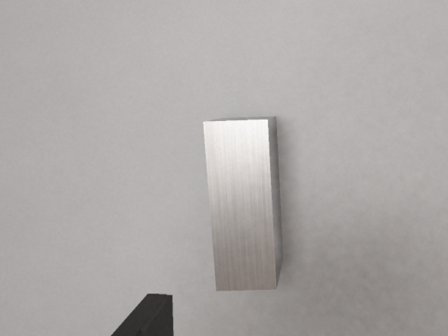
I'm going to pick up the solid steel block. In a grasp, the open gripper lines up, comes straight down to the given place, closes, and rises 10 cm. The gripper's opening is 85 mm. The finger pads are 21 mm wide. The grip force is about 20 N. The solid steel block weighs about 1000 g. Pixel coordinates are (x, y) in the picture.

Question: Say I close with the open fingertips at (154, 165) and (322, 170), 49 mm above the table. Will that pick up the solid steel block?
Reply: No
